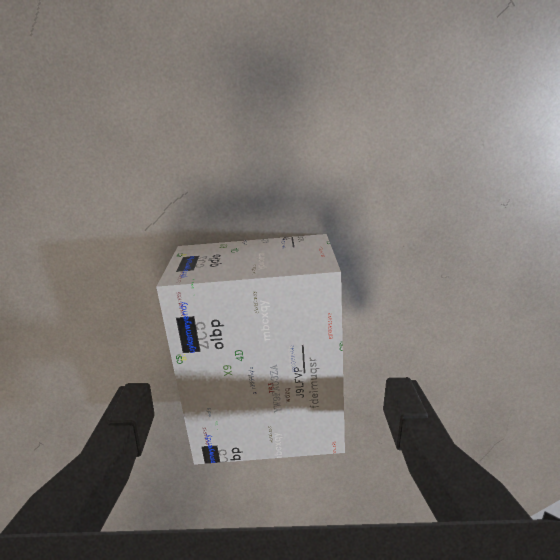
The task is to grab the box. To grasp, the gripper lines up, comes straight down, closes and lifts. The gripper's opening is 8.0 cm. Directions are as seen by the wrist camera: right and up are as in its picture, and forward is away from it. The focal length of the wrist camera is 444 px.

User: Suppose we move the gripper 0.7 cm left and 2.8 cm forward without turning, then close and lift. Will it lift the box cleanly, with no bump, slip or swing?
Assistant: Yes

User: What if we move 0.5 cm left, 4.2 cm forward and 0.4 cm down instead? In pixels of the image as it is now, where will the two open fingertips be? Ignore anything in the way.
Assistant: (169, 382) and (351, 378)

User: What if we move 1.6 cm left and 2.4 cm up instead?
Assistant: (106, 329) and (338, 324)
